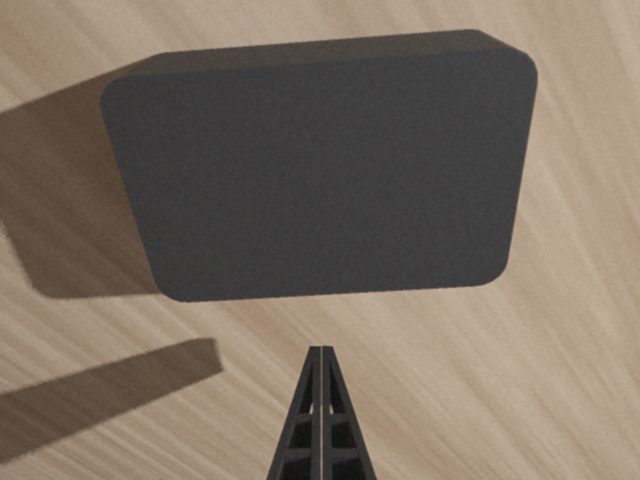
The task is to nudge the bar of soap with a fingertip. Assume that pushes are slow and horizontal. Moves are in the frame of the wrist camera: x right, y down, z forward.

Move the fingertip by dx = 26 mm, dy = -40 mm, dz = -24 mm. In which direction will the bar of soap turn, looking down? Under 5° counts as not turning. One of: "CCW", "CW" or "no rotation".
CCW

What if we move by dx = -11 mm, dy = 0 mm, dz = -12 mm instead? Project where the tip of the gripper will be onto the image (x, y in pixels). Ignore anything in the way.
[274, 377]
